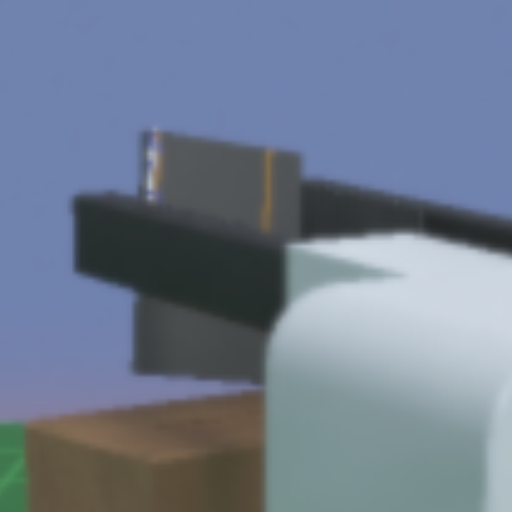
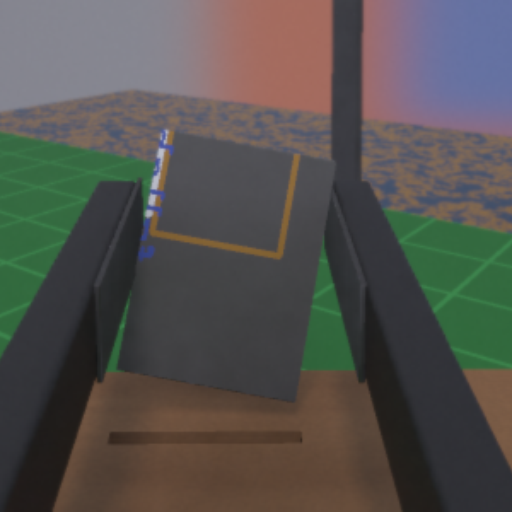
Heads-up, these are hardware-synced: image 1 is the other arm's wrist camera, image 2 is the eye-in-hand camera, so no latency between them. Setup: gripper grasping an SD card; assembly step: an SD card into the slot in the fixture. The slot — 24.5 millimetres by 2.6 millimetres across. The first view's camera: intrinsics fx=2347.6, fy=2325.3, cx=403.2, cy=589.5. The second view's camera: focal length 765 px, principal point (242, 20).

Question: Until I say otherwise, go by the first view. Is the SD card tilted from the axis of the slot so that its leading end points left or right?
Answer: left
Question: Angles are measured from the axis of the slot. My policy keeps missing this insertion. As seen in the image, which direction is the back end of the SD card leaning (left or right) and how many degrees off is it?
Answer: Right, 4 degrees
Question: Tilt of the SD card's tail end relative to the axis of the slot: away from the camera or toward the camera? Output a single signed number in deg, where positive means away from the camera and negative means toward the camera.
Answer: 13
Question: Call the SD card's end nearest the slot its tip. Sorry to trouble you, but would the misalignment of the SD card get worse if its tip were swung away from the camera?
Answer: No
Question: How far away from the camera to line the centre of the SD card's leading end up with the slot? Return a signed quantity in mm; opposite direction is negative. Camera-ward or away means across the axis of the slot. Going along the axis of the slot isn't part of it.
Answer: -4
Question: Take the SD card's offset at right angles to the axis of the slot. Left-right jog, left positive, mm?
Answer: -3 mm
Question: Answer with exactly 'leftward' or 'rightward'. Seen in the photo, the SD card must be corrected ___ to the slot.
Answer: rightward
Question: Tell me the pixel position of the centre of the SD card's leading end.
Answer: (213, 380)
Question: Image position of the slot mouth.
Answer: (235, 416)
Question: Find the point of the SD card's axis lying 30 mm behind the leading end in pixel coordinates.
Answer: (223, 157)
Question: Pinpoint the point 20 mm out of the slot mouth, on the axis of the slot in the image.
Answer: (230, 266)
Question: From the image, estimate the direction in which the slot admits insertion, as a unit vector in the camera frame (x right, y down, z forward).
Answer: [0.02, 0.97, 0.25]
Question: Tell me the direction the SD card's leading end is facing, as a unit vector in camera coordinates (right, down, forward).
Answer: [-0.05, 1.00, 0.03]
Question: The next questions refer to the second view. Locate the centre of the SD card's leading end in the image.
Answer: (205, 383)
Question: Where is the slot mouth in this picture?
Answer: (205, 437)
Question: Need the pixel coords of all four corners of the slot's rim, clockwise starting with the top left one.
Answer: (110, 432), (300, 430), (302, 443), (106, 444)
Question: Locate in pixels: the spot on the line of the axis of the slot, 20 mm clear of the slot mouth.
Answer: (204, 283)
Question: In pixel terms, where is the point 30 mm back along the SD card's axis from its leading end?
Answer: (246, 159)
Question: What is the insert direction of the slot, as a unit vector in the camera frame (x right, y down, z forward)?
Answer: [0.00, 1.00, 0.06]
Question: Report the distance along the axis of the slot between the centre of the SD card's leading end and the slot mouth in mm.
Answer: 4 mm
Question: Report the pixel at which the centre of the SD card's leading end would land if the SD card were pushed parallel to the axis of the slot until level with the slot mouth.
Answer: (205, 414)
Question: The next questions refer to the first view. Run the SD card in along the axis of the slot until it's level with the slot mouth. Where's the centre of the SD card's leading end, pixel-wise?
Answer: (214, 411)
